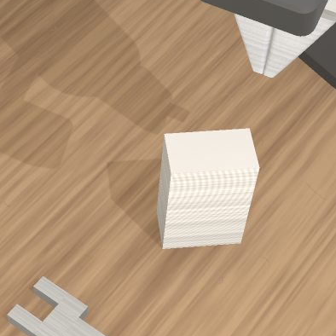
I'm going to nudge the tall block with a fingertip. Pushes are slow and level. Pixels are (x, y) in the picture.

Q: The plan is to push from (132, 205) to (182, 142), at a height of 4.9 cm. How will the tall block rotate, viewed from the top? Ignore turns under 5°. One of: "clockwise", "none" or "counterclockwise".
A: clockwise

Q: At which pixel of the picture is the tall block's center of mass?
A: (204, 191)

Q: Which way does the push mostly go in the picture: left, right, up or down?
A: up
